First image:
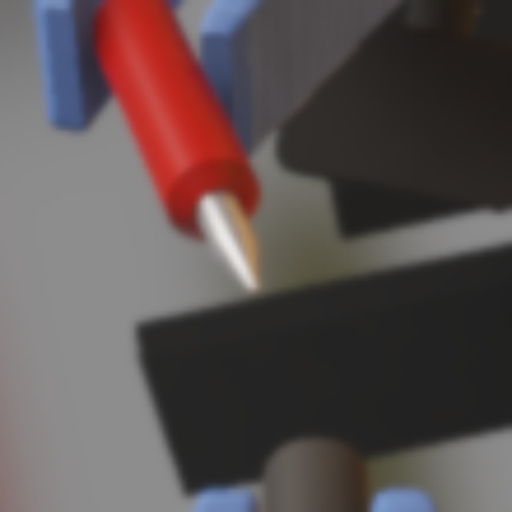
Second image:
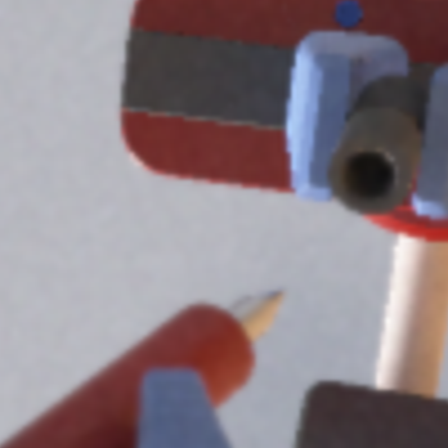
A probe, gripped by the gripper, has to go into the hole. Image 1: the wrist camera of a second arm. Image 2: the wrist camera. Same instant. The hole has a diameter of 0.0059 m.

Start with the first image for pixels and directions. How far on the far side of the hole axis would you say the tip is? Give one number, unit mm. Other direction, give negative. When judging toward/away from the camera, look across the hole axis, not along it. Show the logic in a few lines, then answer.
The first image: tip at (254, 290), hole at (317, 478)
The second image: tip at (282, 292), hole at (369, 176)
Let g be the gap along the axis, d the offset away from the first image's camera, and s the offset to the right in the first image
s ≈ -6.3 mm
In the first image it looks 17.8 mm out along the axis: 0.69 g - 0.73 d - 0.02 s = 17.8
In the second image it looks 14.6 mm out along the axis: 0.38 g - 0.9 d - 0.23 s = 14.6
Solving: g = 18.4 mm, d = -6.9 mm
Answer: -6.9

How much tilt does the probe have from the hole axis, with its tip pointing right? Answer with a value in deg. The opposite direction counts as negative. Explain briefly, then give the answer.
Tip at (254, 290)
50 mm back along its center line: (131, 22)
If it were straight, that would be at (268, 25)
The difference has a component of 136.0 px left
At about 8.75 px/mm, that's 136.0 / 8.75 = 15.5 mm
Its tail end leans asin(15.5 / 50) = 18° that way, so its tip points right
Answer: 18

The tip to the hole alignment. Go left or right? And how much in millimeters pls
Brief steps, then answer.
Tip at (254, 290), hole at (317, 478)
Gap along the axis ≈ 18.6 mm
Pushed straight in, it lands at (248, 419)
Its miss has a component of 70.3 px left
Scale that way ≈ 11.19 px/mm
Offset = 70.3 / 11.19 = 6.3 mm
Answer: Right, 6.3 mm

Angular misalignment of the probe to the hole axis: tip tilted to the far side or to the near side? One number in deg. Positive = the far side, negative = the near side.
1
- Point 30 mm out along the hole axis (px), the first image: (318, 278)
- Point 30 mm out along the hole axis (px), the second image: (328, 285)
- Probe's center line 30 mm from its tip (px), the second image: (130, 413)
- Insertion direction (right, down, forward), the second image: [0.25, -0.48, 0.84]
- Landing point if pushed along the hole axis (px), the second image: (311, 225)
